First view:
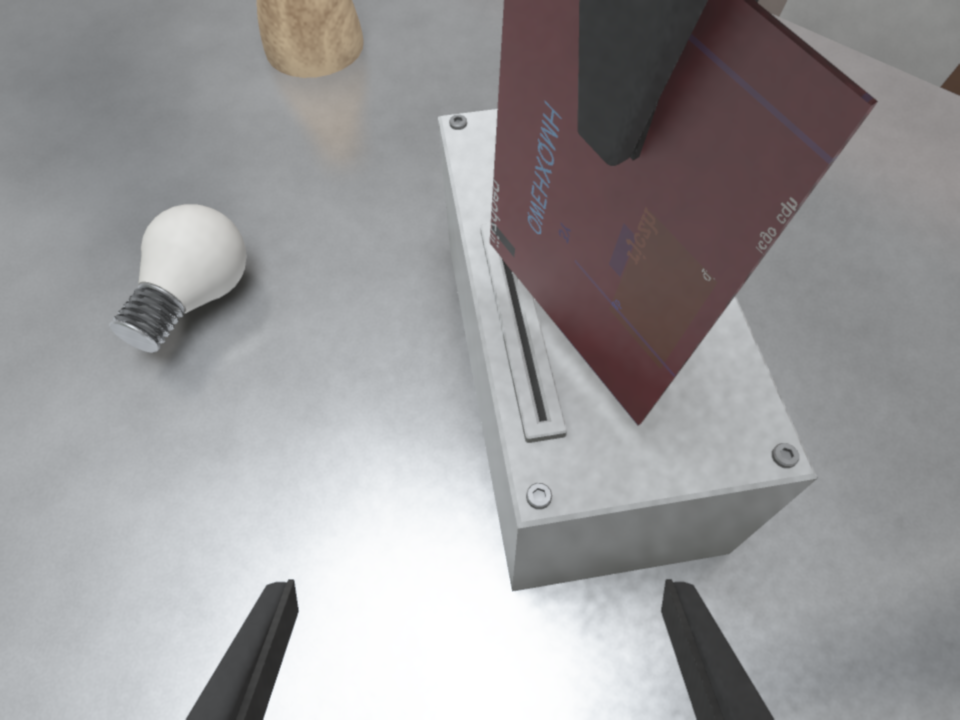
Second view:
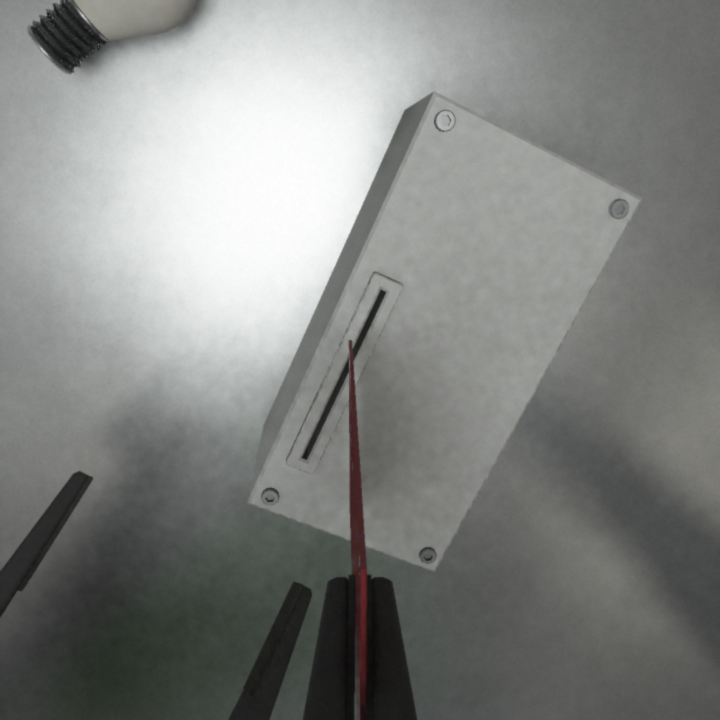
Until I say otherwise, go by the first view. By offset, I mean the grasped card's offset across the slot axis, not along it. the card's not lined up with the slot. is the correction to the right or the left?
to the left
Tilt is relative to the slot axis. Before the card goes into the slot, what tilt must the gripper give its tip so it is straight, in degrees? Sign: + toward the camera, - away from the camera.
+5.7°
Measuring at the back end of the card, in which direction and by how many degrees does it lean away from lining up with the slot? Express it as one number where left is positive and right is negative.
-3.2°
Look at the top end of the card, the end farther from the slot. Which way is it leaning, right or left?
Right
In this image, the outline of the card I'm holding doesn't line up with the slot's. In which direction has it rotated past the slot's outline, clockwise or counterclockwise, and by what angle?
Counterclockwise, 24.9°.
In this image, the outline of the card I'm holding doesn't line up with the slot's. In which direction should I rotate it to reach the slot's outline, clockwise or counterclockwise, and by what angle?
Clockwise, 24.9°.
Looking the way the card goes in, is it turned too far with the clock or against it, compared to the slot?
Against it
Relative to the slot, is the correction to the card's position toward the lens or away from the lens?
Away from the lens
